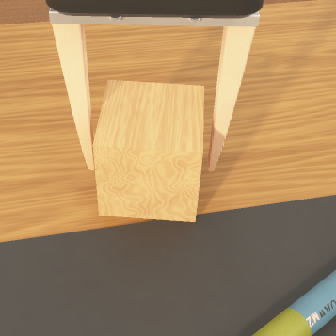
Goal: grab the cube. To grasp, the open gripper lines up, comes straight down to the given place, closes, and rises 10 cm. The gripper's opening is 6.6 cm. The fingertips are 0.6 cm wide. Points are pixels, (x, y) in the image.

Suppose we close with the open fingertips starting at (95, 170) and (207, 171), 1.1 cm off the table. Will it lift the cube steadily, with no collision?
Yes
